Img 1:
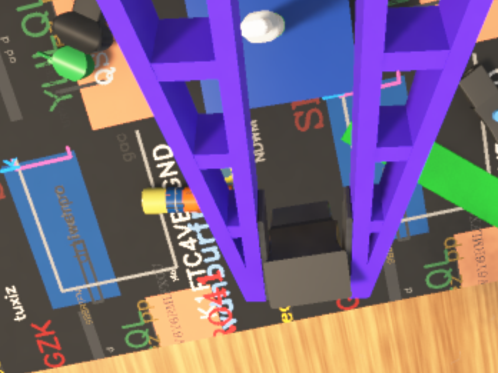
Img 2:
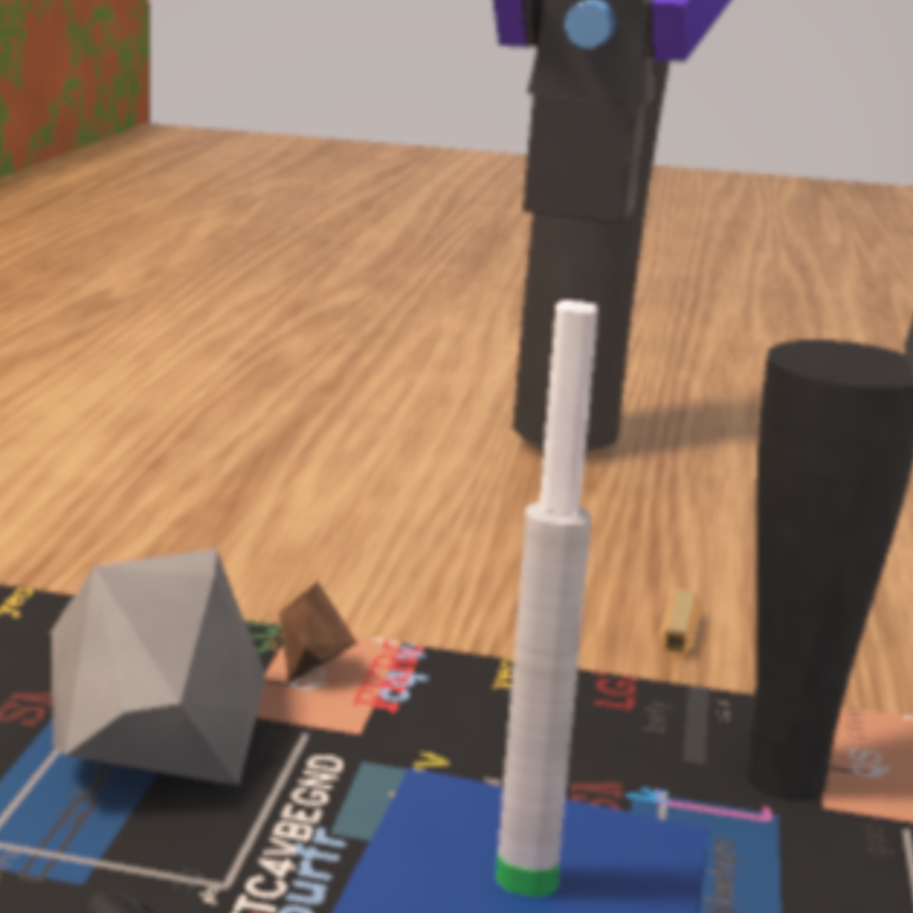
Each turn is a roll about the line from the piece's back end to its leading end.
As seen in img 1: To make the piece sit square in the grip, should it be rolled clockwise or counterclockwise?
Clockwise
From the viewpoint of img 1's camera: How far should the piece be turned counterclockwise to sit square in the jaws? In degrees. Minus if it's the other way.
-6
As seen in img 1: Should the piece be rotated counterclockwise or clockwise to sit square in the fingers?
Clockwise
